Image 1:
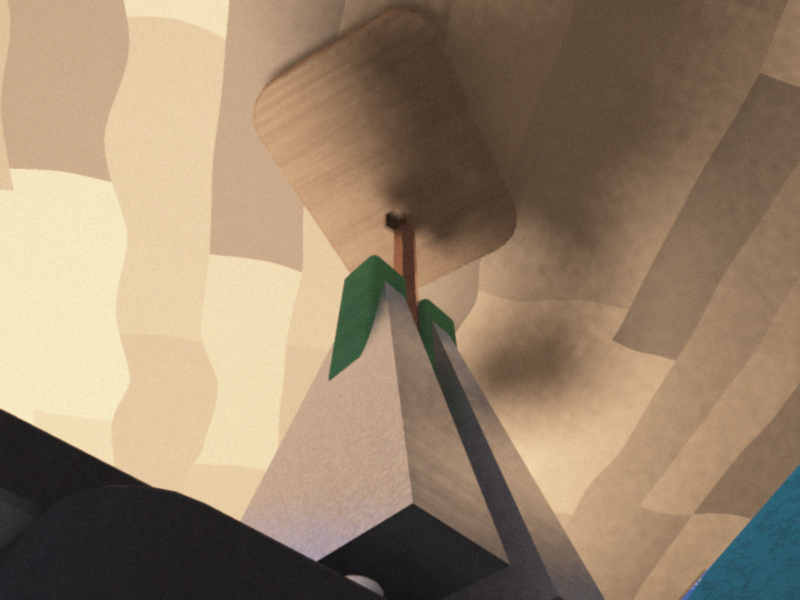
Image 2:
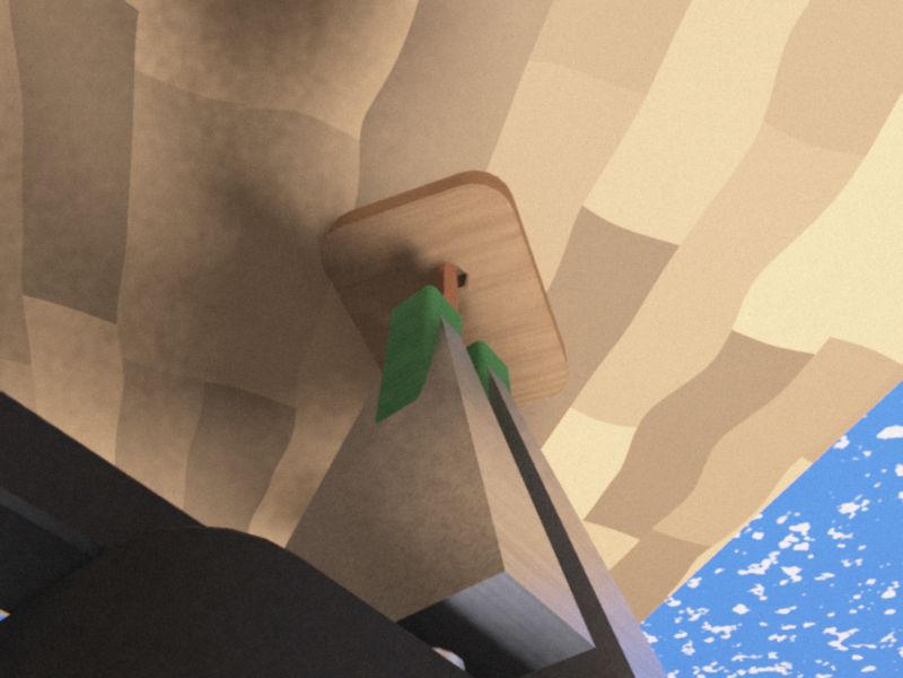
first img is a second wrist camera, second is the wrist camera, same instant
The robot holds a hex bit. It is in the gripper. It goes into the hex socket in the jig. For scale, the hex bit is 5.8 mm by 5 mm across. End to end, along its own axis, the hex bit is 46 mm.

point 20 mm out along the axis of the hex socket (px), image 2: [448, 327]
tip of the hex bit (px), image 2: [446, 271]

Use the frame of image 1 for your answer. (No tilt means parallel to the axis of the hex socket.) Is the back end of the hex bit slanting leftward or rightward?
It slants leftward.
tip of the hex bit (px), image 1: [404, 233]

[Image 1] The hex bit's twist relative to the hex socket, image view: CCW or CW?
CCW

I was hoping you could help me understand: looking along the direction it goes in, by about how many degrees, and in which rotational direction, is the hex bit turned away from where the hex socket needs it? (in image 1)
17° counterclockwise
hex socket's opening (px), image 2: [453, 279]
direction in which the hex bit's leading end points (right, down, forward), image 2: [0.00, -0.55, 0.83]
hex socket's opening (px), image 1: [396, 221]

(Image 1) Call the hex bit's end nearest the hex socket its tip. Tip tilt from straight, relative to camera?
2° toward the camera.
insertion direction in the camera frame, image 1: [-0.06, -0.52, 0.85]
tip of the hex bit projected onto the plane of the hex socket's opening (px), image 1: [404, 230]
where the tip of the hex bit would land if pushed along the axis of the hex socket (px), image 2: [446, 268]
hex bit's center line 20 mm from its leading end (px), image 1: [405, 272]

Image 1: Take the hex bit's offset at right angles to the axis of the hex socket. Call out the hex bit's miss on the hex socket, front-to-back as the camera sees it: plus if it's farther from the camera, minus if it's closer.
+3 mm

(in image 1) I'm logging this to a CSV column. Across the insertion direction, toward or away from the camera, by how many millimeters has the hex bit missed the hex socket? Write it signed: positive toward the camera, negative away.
-3
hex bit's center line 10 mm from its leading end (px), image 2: [446, 292]
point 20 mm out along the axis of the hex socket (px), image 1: [401, 255]

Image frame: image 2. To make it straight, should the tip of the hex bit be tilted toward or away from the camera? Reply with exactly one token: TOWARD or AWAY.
TOWARD

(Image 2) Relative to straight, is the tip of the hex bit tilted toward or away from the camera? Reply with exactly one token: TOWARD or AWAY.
AWAY

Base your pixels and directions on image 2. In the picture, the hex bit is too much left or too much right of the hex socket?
Too much left
